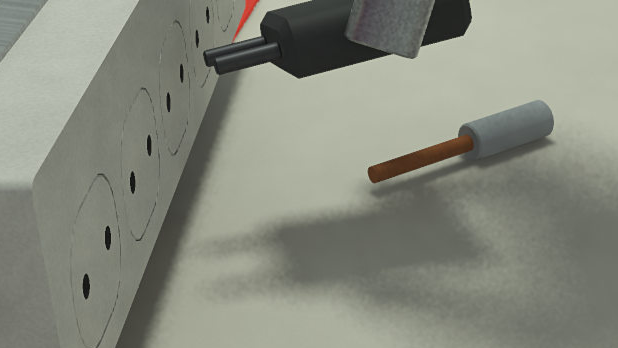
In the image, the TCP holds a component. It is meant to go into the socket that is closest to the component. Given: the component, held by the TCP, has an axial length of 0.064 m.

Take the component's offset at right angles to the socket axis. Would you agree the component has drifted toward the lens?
Yes
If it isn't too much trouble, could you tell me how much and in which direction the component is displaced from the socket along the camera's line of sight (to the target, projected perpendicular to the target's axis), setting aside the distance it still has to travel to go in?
3 mm toward the camera
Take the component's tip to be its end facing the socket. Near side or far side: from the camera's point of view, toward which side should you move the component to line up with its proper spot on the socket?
Far side
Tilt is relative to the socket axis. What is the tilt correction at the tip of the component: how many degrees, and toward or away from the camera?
16° away from the camera
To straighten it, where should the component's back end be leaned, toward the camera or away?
It should be leaned toward the camera.
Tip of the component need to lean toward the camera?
No
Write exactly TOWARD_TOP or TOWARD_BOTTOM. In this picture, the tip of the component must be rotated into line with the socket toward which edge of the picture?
TOWARD_TOP
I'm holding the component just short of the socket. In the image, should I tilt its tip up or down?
Up
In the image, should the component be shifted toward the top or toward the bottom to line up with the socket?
Toward the bottom
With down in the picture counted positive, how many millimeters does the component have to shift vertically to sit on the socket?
6 mm
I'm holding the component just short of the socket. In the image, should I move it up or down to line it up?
down
